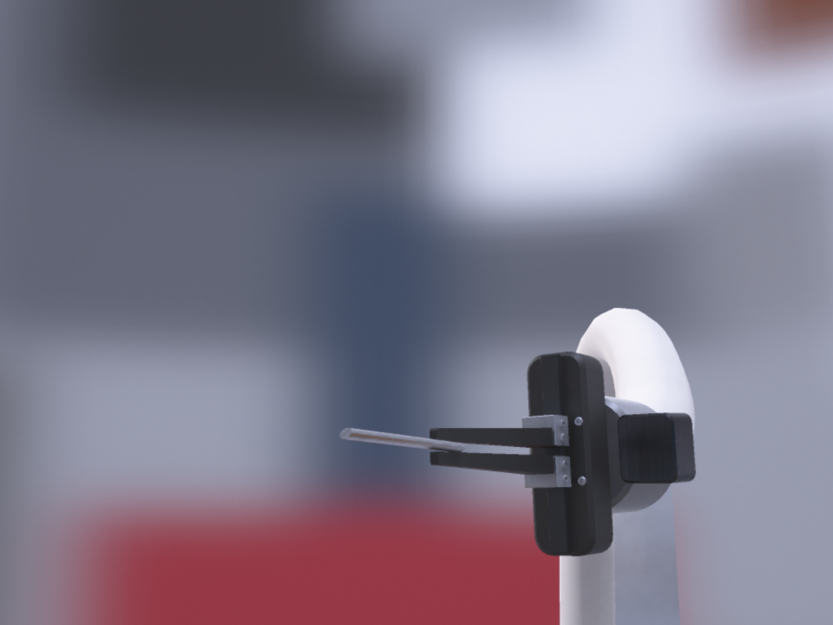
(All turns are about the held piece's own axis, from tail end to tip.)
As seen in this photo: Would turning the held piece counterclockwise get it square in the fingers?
No
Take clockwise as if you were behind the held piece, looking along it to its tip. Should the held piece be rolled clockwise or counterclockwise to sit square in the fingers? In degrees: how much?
Counterclockwise, 19 degrees
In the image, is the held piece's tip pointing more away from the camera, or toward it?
Toward
